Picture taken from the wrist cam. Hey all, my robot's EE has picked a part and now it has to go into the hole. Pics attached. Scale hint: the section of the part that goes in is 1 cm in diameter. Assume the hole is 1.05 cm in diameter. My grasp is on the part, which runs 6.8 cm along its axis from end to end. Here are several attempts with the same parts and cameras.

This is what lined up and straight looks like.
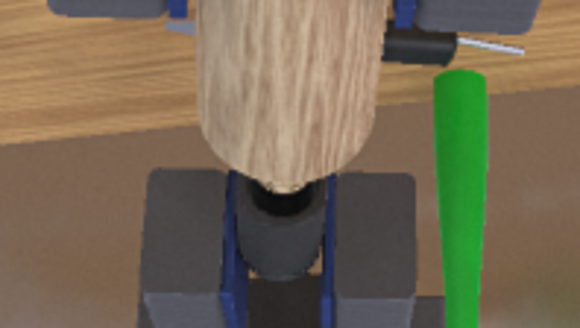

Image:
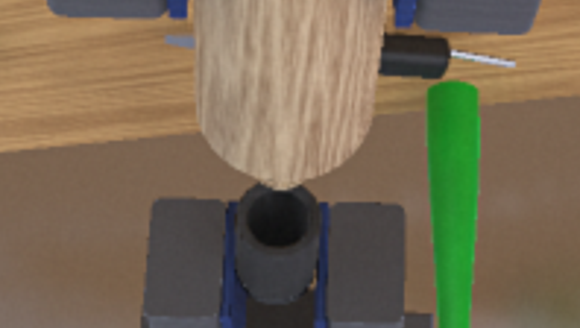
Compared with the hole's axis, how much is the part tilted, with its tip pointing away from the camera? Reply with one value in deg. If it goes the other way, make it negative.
0
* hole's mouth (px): (278, 217)
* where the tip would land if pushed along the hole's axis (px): (278, 217)
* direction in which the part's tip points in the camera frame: [0.02, 0.44, 0.90]

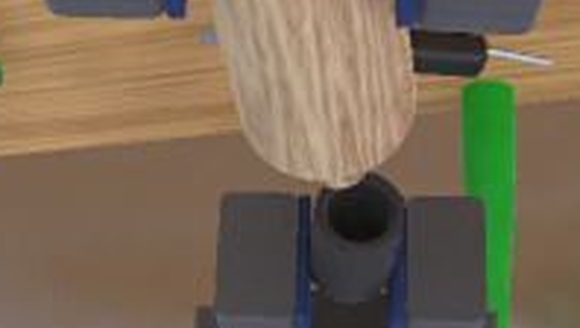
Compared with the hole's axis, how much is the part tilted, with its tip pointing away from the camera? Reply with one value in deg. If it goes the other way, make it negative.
2
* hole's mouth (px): (359, 210)
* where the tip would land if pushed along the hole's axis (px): (334, 193)
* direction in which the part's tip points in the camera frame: [0.16, 0.44, 0.88]

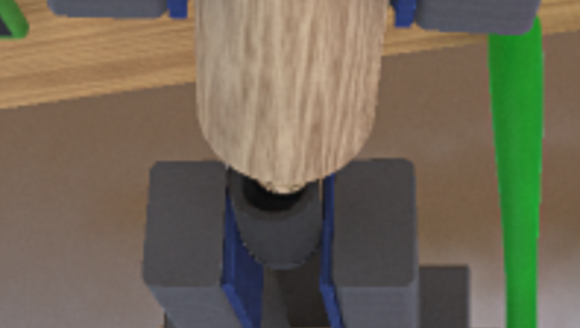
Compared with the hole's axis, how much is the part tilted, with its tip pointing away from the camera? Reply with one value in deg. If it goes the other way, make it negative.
-3
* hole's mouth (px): (273, 180)
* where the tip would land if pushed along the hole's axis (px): (286, 185)
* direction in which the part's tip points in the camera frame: [0.02, 0.45, 0.89]

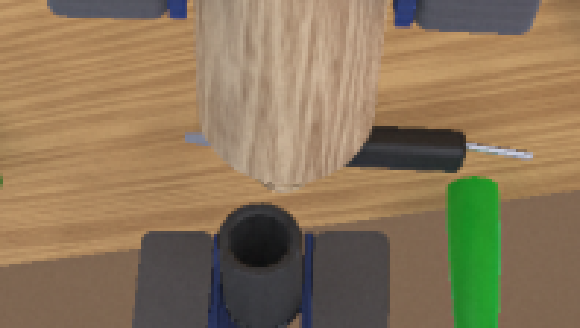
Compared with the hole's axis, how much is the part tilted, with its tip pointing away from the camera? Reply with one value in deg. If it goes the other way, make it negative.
6
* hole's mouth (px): (259, 238)
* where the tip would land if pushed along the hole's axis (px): (286, 249)
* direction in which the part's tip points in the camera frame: [0.02, 0.45, 0.89]

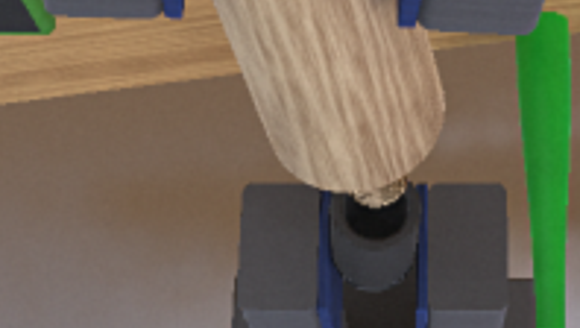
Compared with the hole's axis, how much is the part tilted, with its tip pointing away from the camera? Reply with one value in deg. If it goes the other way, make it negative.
-6
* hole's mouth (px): (375, 207)
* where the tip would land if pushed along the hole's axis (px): (375, 207)
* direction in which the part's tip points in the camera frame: [0.26, 0.48, 0.84]
